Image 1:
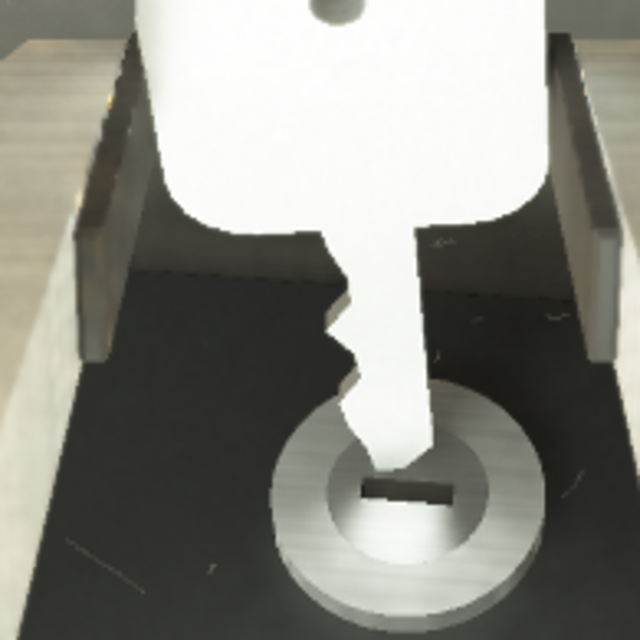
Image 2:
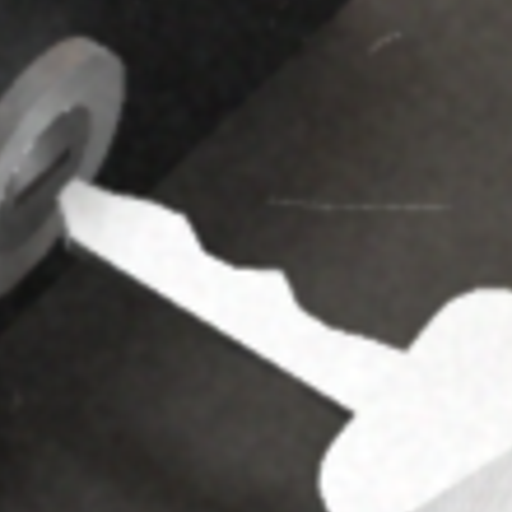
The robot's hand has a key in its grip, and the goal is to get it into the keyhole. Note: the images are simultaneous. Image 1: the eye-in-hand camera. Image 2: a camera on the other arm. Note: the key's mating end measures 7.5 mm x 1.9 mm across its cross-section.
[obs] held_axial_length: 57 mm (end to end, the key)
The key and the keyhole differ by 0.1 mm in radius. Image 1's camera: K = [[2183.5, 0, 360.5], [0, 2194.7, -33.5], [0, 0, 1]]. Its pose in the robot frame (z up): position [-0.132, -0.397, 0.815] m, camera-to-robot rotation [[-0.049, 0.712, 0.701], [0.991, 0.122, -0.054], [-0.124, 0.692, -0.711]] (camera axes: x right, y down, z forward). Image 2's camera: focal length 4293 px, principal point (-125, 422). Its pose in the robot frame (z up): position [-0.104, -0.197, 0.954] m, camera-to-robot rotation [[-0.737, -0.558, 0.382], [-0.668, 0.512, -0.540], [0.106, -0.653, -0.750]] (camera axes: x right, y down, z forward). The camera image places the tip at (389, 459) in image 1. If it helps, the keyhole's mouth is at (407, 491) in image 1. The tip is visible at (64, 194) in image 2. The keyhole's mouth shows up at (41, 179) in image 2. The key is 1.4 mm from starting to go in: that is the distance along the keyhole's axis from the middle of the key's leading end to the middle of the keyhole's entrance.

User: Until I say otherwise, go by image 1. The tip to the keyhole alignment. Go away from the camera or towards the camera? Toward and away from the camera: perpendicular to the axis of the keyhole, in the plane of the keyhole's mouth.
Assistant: Towards

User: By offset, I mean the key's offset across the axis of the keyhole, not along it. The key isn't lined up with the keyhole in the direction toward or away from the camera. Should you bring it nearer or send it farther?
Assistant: Nearer

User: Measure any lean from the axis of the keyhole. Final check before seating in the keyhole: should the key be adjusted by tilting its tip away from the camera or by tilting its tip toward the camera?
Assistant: It should be adjusted by tilting its tip 3.2° away from the camera.

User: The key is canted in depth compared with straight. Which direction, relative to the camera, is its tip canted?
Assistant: Toward the camera

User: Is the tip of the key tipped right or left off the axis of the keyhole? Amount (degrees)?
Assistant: 1.4° right

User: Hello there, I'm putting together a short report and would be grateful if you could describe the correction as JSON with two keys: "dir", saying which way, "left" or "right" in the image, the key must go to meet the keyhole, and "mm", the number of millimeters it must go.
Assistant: {"dir": "right", "mm": 1.3}

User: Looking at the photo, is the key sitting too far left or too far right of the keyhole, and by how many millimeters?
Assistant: Too far left, 1.3 mm

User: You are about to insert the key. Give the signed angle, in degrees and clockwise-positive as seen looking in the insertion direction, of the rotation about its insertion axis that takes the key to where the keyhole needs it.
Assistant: +7.1°

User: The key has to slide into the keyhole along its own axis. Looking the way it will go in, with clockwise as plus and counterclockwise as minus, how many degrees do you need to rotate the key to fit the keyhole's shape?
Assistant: +7.1°
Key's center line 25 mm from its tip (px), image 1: (367, 257)
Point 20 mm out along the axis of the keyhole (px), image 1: (398, 345)
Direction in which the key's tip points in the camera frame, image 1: [0.08, 0.76, 0.65]
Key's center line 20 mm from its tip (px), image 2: (276, 324)
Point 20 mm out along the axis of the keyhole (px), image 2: (251, 306)
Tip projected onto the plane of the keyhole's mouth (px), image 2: (49, 185)
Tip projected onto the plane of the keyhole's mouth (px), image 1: (390, 469)
